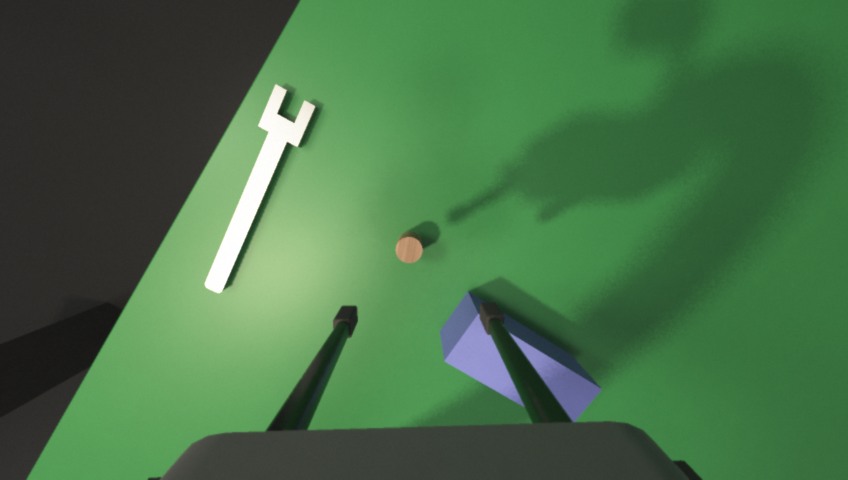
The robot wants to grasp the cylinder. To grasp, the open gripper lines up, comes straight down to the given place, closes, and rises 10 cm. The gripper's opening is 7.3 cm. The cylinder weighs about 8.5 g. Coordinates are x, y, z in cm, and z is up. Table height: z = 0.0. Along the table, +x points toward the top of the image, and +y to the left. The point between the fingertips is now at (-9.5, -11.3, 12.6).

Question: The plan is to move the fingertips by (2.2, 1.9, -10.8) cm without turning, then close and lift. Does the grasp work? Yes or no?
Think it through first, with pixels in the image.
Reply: Open fingertips: (358, 242) and (436, 240)
Their height above the table: 1.8 cm
Way in: clear.
The fingers overlap it by 1.3 cm from their tips.
Width at the pads: 2.3 cm
Once gripped, the pads press on it about 10° from head-on.
Weight: about 8.5 g
Center of mass: (409, 246), 0.6 cm horizontally from the middle of where it's gripped
The pads can hold that.
Answer: Yes
